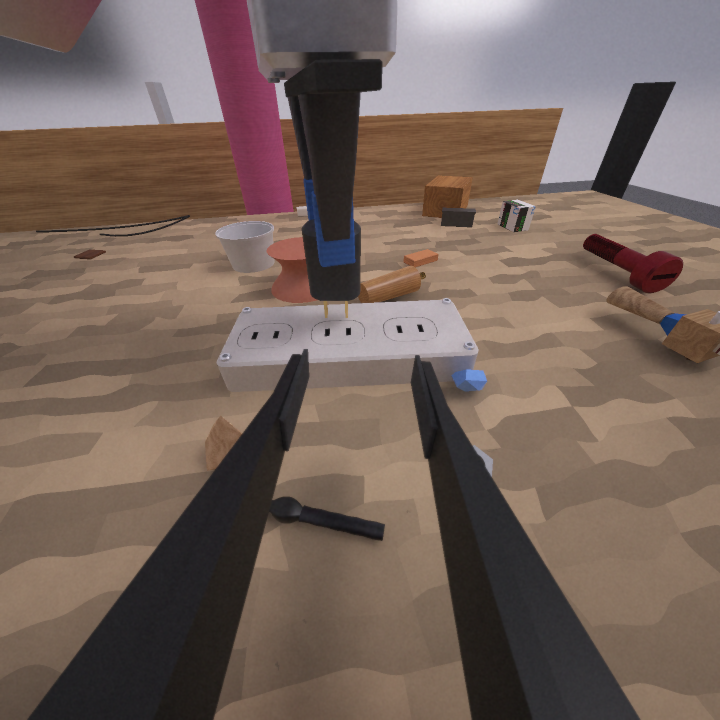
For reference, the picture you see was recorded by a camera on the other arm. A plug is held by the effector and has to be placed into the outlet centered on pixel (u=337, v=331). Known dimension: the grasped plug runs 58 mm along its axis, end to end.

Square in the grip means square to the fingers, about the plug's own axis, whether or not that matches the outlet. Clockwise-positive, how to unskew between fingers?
-14°
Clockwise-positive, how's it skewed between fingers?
+14°
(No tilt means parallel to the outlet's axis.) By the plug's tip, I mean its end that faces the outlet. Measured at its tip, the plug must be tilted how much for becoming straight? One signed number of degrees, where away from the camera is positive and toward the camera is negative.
-9°
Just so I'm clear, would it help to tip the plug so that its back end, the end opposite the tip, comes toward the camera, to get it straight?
No
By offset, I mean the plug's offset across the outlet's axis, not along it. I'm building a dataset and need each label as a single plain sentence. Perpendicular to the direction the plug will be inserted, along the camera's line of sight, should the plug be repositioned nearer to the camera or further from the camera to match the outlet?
It should be repositioned nearer to the camera.
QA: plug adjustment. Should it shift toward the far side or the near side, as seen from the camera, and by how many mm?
Near side, 15.4 mm
